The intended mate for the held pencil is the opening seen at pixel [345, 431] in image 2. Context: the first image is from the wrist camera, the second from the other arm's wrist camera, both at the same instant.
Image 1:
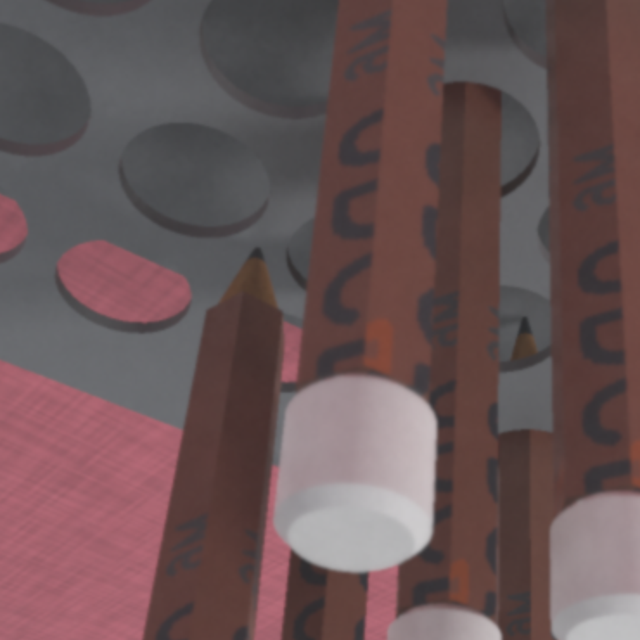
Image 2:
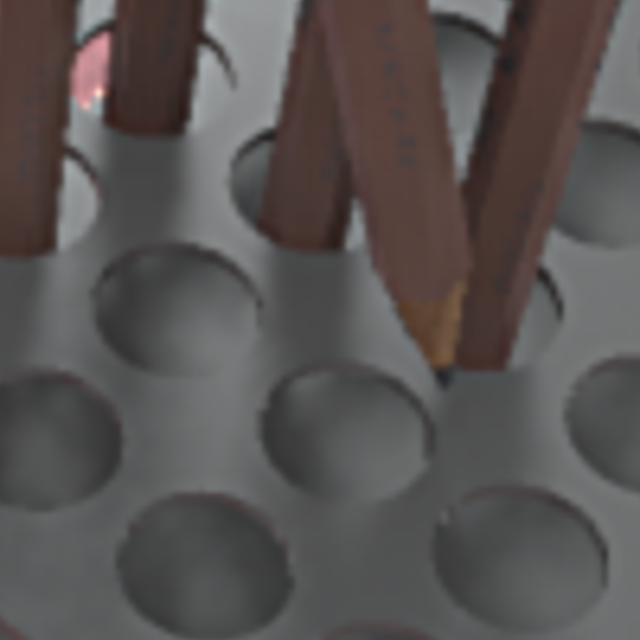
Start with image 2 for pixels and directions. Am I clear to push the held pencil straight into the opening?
Not yet. Swing the held pencil's back end 17° right, pivoting on its leading end. Shift the held pencil 8.5 mm left and 7.7 mm to the near side. Then slide it straight in.
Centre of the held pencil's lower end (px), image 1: (257, 250)
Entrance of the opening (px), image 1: (194, 183)
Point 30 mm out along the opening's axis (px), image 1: (157, 387)
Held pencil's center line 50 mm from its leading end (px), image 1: (217, 520)
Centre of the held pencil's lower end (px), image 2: (444, 385)
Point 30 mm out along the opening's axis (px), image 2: (391, 245)
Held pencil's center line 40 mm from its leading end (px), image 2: (391, 103)
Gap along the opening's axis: 1.2 mm
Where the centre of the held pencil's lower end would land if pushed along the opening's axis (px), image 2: (442, 392)
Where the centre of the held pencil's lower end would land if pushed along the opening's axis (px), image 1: (258, 243)
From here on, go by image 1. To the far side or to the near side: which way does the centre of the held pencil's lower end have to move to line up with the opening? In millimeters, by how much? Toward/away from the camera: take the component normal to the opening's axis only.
Near side, 7.6 mm
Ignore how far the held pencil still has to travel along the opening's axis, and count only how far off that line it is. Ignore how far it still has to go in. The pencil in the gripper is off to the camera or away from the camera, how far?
Away from the camera, 7.6 mm.
